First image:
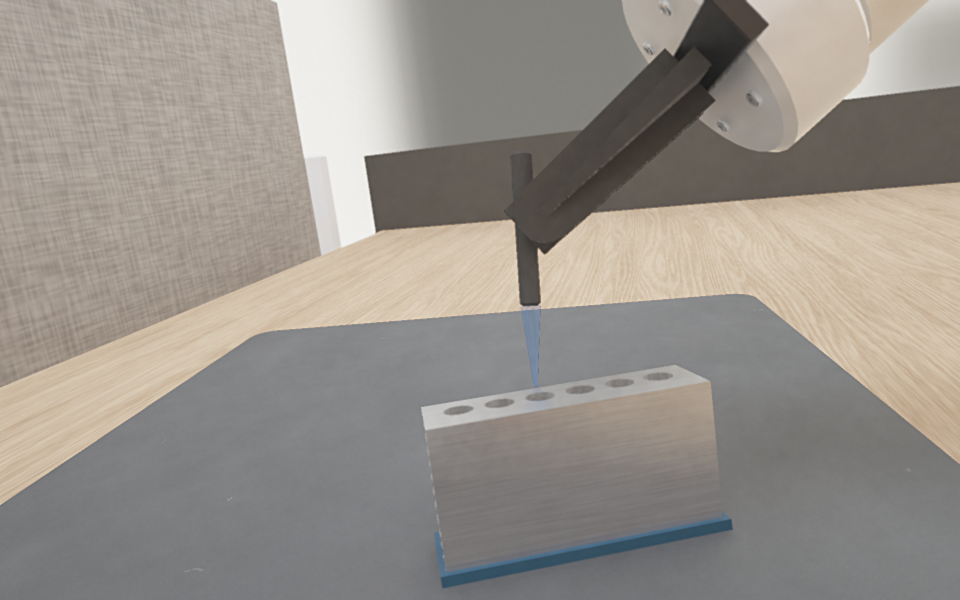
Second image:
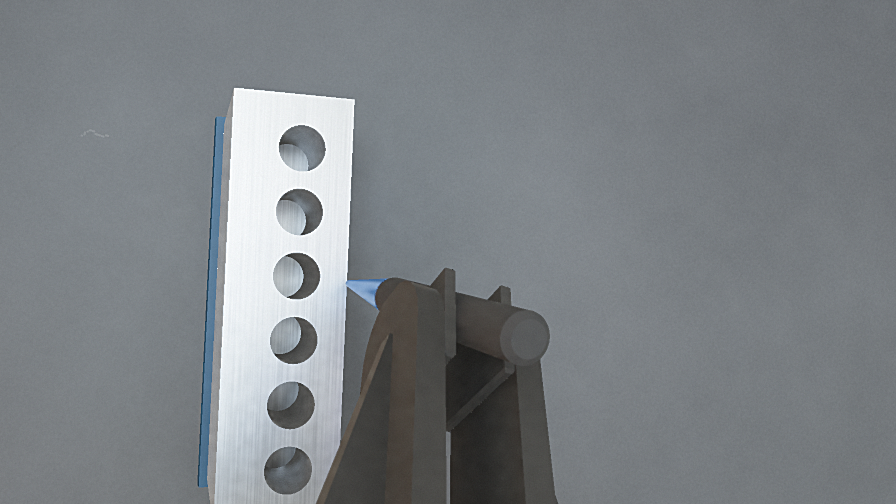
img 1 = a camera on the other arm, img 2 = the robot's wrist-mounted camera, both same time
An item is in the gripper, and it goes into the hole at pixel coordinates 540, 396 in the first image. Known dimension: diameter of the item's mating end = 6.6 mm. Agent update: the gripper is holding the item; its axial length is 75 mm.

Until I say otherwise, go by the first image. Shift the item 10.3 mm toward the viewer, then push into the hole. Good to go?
Not yet. Tilt the item's tail end 3° to the left and 8° toward the viewer, pivoting on its leading end. Then make that move, and push it straight in.
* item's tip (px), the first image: x=535, y=386
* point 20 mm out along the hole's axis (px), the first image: x=532, y=332
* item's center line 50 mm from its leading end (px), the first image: x=525, y=231
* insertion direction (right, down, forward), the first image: [0.13, 0.98, 0.12]
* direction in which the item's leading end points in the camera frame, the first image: [0.06, 1.00, -0.01]
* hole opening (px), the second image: x=296, y=276
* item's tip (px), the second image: x=348, y=283
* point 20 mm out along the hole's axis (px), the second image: x=310, y=275
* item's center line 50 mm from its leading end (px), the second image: x=447, y=313
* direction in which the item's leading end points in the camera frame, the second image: [-0.39, -0.06, 0.92]
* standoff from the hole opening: 0.5 mm
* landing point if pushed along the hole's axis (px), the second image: x=348, y=283
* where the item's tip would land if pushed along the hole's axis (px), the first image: x=535, y=387
